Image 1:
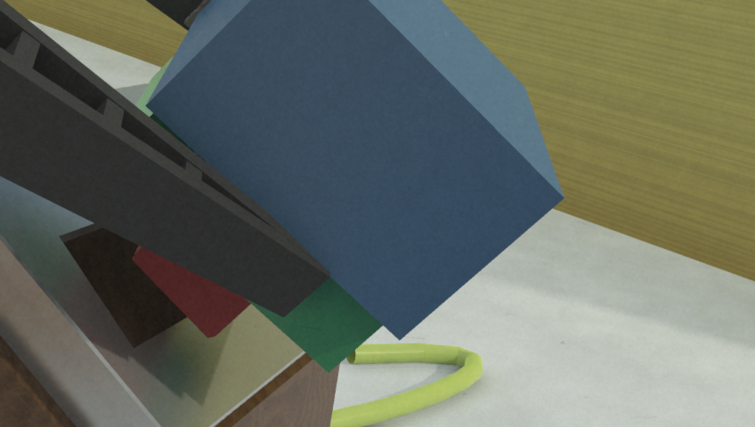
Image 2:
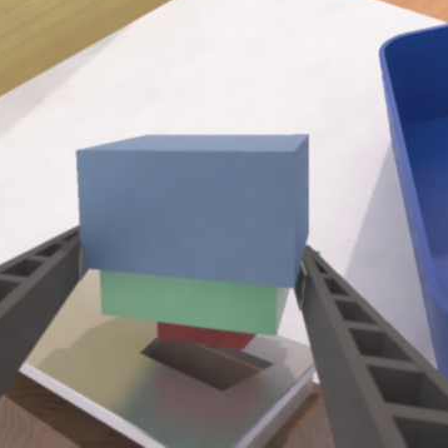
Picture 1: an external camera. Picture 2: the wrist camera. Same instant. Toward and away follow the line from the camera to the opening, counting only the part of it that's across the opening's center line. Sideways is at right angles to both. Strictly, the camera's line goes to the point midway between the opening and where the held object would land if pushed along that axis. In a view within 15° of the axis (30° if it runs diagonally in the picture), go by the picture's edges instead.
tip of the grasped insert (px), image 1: [182, 262]
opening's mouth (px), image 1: [144, 269]
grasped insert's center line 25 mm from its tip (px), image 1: [293, 158]
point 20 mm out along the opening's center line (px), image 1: [228, 189]
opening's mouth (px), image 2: [200, 355]
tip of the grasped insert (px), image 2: [207, 331]
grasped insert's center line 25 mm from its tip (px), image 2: [205, 246]
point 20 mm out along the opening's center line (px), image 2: [202, 287]
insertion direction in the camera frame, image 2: [-0.03, 0.99, 0.13]
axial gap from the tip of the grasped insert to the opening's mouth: 5.9 mm
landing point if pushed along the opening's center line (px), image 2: [207, 351]
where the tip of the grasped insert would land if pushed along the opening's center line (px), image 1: [158, 285]
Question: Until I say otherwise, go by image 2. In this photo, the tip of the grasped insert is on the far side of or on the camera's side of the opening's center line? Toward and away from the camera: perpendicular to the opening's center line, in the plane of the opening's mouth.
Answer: far side
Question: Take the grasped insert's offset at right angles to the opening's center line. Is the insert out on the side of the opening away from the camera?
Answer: Yes
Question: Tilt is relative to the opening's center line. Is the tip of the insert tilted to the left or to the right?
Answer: The tip is tilted to the right.
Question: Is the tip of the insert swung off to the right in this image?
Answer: Yes.
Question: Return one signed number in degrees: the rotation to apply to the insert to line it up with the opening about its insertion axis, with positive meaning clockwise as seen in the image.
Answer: 19
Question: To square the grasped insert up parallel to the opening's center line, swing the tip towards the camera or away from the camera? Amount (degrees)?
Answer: 1° away
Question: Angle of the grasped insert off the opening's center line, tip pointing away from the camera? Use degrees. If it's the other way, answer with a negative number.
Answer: -1
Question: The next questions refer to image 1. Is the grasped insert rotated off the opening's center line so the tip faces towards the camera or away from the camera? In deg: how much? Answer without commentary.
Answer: 4° towards
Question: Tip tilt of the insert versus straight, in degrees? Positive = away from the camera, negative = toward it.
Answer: -4°
